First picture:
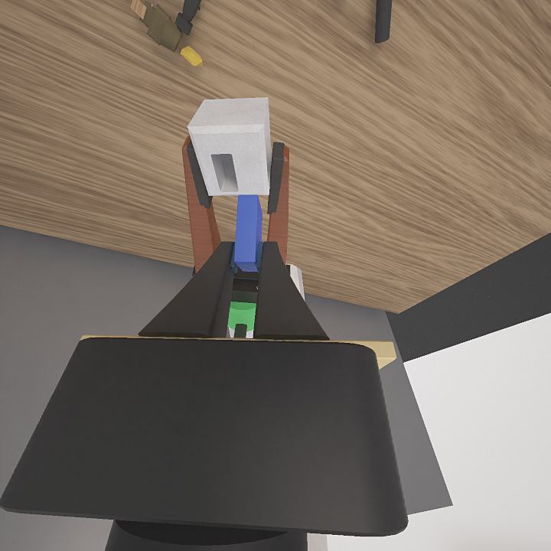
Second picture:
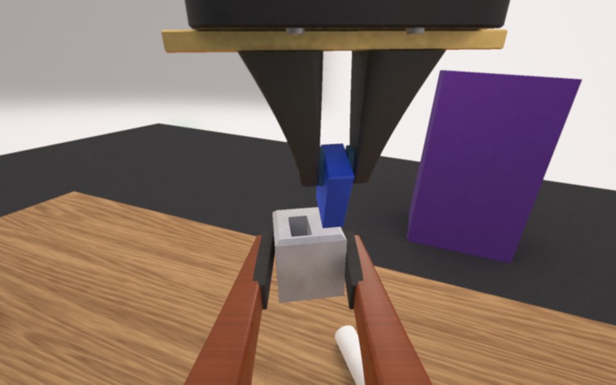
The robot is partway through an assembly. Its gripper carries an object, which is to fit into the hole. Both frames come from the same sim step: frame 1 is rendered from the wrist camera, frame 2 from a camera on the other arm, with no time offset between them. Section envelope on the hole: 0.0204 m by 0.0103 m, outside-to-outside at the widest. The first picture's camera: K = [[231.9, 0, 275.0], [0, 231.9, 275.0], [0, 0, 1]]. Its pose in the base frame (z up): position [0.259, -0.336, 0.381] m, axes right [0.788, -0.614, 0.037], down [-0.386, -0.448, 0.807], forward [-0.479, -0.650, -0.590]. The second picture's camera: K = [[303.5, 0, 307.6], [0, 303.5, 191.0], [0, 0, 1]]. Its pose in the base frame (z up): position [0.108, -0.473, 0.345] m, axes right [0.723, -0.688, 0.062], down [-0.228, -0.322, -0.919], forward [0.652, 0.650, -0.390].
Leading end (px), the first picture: (251, 204)
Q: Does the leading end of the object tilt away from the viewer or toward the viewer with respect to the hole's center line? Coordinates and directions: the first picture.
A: Toward
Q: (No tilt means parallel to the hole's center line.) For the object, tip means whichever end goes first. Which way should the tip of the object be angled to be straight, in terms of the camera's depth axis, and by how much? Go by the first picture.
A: Away from the camera, 24.7°
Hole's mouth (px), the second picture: (299, 225)
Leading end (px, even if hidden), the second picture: (328, 210)
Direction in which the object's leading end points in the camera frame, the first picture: [0.03, -0.98, 0.18]
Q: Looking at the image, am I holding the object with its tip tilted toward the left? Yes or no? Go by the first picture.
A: Yes
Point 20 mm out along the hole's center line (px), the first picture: (218, 198)
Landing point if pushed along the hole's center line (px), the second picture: (328, 232)
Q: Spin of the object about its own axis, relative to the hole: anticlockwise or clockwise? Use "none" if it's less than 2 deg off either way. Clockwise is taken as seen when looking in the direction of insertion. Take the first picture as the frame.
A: none
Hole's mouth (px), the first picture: (225, 174)
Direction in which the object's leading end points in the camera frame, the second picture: [-0.04, 0.66, 0.75]
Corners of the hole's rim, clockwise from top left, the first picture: (210, 154), (231, 153), (239, 191), (220, 192)
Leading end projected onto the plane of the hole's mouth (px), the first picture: (253, 190)
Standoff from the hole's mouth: 12.0 mm
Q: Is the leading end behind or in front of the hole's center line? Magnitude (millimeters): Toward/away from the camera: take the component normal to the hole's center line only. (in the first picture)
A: Behind, 4.3 mm
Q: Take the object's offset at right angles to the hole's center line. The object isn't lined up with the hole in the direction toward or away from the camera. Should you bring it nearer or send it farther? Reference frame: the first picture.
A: Nearer
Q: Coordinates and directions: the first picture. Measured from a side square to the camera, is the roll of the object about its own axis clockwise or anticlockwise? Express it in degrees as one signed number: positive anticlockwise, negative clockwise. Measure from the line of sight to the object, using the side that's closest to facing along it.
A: 10.3
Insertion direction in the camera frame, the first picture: [0.04, -0.80, 0.59]
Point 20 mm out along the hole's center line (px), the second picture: (298, 189)
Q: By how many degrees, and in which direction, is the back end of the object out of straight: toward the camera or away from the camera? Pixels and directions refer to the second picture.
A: 25.8°, toward the camera
